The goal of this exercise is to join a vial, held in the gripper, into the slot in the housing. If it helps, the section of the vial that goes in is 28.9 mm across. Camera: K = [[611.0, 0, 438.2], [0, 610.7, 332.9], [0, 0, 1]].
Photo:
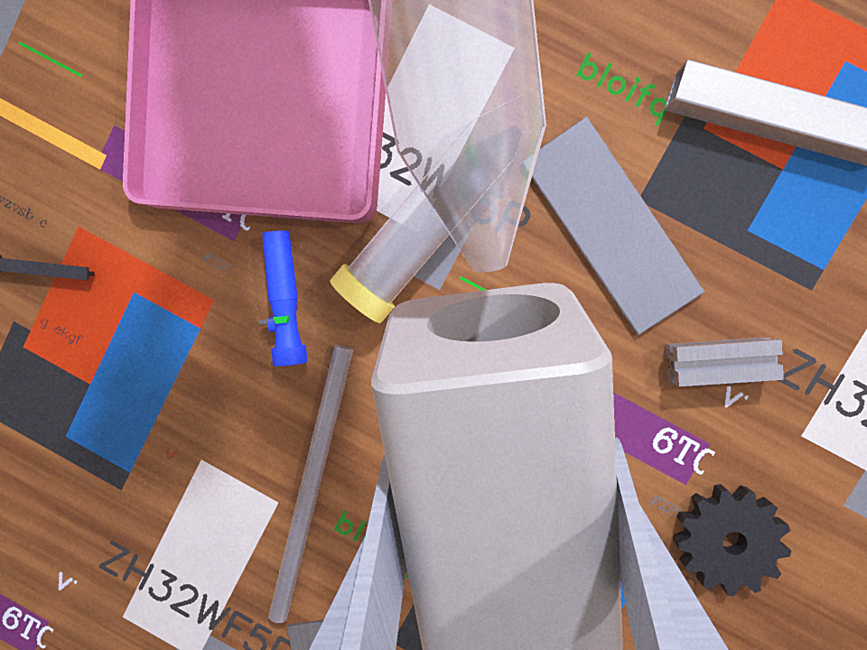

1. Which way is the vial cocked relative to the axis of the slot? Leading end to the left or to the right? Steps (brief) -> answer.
Leading end at (489, 267)
30 mm back along its center line: (467, 116)
If it were straight, that would be at (473, 115)
The difference has a component of 5.8 px to the left
At about 5.27 px/mm, that's 5.8 / 5.27 = 1.1 mm
Its rear end leans asin(1.1 / 30) = 2° that way, so its leading end points to the right
Answer: right
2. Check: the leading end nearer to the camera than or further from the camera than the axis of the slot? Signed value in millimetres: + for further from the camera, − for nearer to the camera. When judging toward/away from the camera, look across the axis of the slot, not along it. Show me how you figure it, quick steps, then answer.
Leading end at (489, 267), slot at (492, 315)
Gap along the axis ≈ 12.4 mm
Pushed straight in, it lands at (495, 322)
Its miss has a component of 7.2 px nearer to the camera
Scale that way ≈ 1.57 px/mm
Offset = 7.2 / 1.57 = 4.6 mm
Answer: -4.6
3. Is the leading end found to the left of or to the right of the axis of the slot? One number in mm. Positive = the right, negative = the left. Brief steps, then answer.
Leading end at (489, 267), slot at (492, 315)
Gap along the axis ≈ 12.4 mm
Pushed straight in, it lands at (495, 322)
Its miss has a component of 2.4 px to the right
Scale that way ≈ 4.59 px/mm
Offset = 2.4 / 4.59 = 0.5 mm
Answer: +0.5
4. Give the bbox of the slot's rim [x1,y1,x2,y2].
[427, 294, 559, 341]
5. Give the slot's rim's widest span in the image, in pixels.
134 px
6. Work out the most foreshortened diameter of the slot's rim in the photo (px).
45 px
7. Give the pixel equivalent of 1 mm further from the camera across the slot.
1.5
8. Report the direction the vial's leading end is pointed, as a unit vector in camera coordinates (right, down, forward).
[0.17, 0.92, 0.35]
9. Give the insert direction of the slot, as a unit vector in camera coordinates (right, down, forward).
[0.13, 0.93, 0.36]
